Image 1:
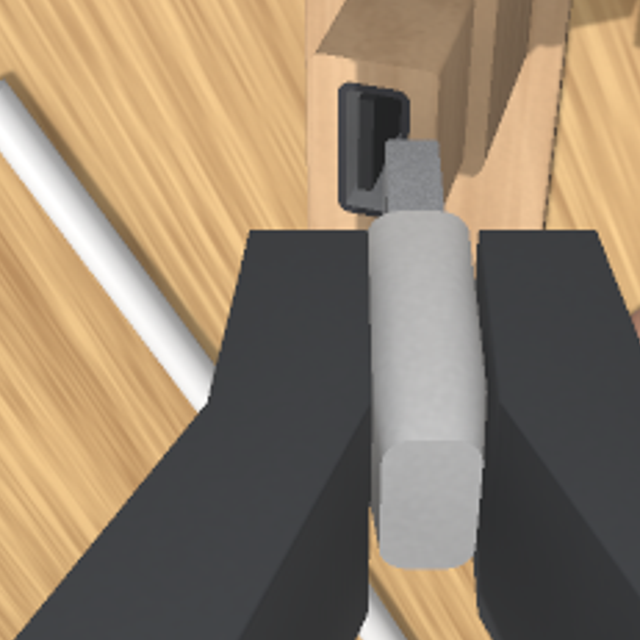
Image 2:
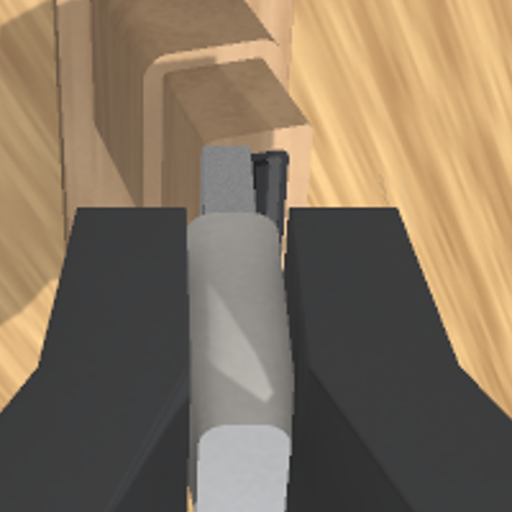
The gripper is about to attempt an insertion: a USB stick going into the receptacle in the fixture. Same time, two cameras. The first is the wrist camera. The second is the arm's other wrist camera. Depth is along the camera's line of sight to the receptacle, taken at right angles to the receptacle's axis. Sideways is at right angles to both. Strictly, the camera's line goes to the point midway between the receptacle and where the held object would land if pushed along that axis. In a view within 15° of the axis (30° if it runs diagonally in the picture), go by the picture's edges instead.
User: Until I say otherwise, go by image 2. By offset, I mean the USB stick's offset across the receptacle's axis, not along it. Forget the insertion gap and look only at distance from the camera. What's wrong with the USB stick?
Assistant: Too close to the camera.

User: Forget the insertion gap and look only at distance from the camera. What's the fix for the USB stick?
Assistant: Move it away from the camera.

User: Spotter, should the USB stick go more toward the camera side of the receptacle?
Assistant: No

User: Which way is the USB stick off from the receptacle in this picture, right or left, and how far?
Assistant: Left, 1.8 mm

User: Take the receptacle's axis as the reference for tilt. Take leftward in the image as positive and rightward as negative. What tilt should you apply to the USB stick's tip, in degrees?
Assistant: 16°

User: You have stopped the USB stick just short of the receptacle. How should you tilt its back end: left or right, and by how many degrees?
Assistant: Right, 16°

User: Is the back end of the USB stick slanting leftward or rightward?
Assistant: It slants leftward.
